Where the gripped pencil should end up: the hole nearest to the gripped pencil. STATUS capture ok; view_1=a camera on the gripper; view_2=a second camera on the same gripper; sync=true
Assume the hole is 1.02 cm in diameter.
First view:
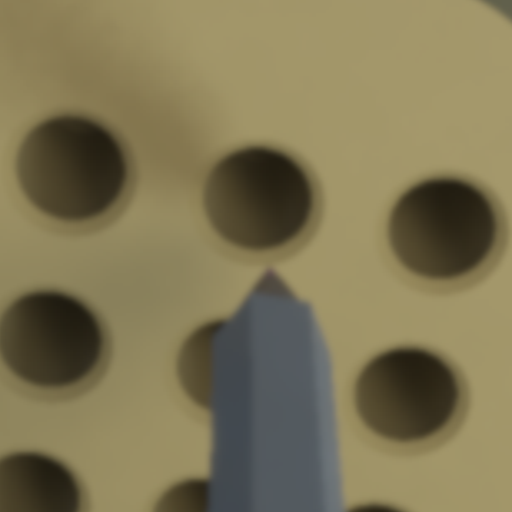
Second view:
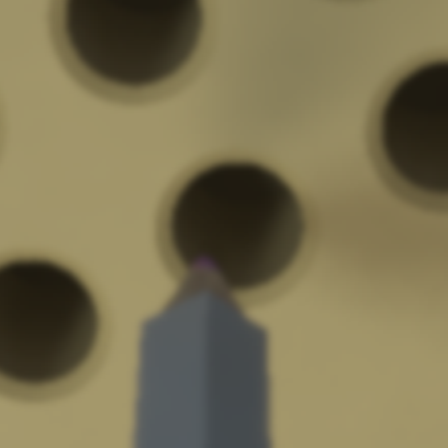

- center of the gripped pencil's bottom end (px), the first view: (270, 272)
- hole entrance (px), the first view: (257, 203)
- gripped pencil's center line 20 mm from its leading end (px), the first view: (272, 357)
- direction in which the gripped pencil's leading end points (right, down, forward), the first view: [-0.02, -0.48, 0.88]
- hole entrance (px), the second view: (237, 230)
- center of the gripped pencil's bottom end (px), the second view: (203, 264)
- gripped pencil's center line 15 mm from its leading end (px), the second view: (202, 345)
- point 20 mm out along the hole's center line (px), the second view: (232, 316)
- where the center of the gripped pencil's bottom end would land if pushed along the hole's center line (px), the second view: (207, 218)
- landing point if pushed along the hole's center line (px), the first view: (271, 224)

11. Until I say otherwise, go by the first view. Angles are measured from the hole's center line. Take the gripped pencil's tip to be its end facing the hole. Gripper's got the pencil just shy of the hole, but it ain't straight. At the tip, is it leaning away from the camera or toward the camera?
Away

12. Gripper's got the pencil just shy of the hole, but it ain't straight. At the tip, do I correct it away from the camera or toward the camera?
Toward

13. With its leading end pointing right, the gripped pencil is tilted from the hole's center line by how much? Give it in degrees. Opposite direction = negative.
-1

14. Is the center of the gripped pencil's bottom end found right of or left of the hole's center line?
right

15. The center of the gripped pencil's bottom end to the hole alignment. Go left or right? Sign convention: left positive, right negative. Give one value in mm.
1

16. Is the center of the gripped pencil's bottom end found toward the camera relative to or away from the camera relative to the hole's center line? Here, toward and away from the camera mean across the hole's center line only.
away

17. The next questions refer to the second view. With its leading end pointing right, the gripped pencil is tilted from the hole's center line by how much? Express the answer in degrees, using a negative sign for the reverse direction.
-1
